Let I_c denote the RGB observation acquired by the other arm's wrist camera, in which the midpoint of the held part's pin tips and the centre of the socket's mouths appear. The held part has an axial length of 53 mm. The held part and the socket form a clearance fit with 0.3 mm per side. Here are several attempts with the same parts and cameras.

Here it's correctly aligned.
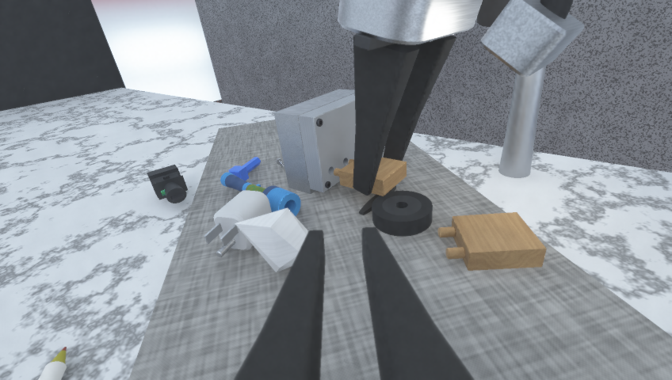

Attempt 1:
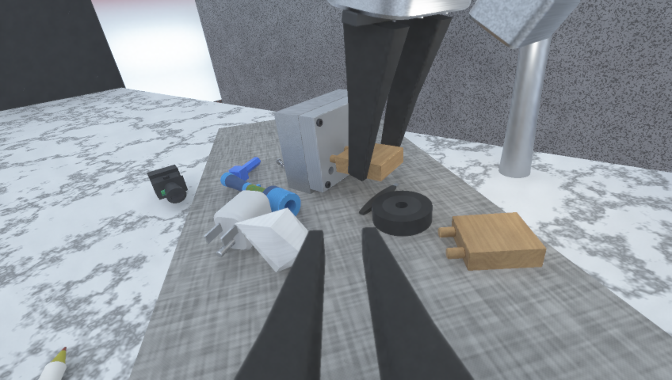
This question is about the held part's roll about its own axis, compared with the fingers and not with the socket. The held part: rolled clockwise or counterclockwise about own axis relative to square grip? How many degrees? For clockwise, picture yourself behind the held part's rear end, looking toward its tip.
0°
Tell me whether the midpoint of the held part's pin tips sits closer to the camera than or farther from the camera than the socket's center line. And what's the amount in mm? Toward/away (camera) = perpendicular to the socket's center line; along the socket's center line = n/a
Closer, 5.3 mm
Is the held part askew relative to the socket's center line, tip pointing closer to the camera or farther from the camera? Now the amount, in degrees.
Closer, 2°
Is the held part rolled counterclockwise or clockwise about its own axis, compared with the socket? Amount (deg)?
0°
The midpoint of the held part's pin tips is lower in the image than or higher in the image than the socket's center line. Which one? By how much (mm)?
Higher, 10.6 mm
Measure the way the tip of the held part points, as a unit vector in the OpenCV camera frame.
[-0.82, -0.21, 0.53]
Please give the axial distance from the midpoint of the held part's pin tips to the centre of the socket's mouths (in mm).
1.5 mm
